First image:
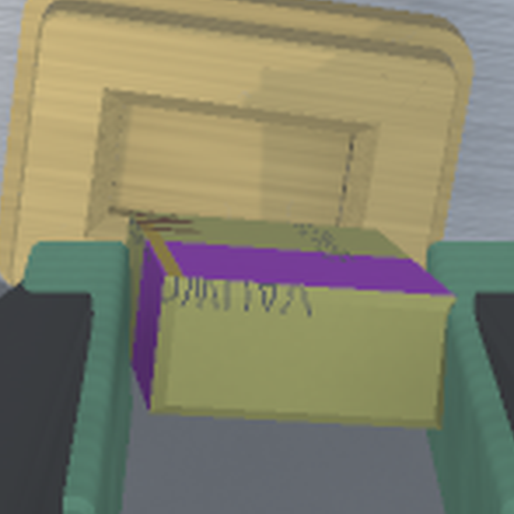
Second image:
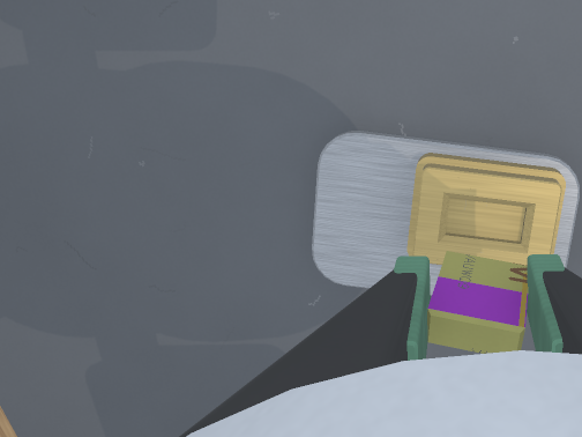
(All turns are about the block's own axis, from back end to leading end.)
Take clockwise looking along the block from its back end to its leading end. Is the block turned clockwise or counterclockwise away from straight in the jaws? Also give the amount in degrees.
6° clockwise
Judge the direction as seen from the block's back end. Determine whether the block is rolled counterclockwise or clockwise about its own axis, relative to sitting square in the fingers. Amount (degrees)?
6° clockwise
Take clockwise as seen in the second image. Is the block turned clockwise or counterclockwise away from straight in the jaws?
Clockwise
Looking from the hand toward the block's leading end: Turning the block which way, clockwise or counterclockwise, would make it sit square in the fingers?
Counterclockwise
